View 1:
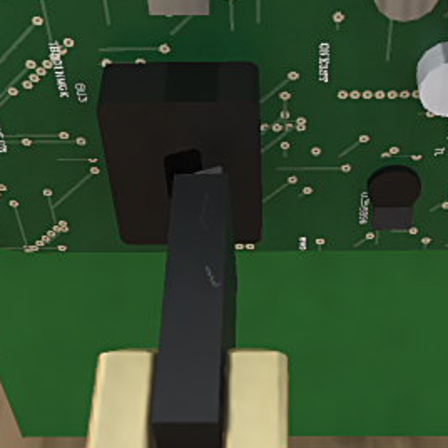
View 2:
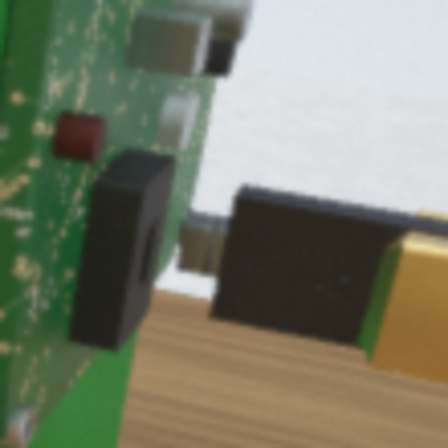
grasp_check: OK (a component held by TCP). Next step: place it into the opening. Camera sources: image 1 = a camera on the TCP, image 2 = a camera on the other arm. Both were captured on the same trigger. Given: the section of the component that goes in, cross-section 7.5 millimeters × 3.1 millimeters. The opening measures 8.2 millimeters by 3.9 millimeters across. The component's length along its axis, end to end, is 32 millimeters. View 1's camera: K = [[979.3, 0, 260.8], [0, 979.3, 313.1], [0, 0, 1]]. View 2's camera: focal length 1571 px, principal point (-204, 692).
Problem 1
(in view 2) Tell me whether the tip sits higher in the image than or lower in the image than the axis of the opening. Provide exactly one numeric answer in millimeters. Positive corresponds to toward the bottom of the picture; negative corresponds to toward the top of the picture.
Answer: -2.0
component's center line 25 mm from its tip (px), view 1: (197, 402)
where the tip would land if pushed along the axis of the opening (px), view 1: (211, 170)
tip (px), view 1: (209, 193)
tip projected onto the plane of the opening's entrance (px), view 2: (154, 238)
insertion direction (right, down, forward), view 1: [0.01, -0.78, 0.62]
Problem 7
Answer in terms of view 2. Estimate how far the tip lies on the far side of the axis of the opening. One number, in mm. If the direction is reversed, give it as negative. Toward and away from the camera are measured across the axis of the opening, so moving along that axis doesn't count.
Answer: 2.3
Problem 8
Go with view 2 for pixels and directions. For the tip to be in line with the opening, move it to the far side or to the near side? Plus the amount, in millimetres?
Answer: near side, 2.3 mm
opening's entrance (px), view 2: (147, 254)
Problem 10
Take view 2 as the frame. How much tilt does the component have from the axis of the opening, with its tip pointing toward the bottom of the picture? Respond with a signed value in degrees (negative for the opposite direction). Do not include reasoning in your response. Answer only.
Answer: 0
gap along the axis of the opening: 3.3 mm
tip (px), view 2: (181, 243)
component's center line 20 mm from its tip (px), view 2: (352, 276)
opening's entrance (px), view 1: (184, 178)
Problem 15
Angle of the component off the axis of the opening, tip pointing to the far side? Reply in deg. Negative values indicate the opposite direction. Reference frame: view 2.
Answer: 0
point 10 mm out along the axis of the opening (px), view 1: (178, 250)
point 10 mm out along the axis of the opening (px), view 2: (230, 271)
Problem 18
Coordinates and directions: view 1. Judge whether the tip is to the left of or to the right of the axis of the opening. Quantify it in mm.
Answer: right, 2.6 mm
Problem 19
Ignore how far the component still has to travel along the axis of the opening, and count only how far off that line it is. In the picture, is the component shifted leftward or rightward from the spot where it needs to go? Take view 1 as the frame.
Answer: It's shifted rightward.
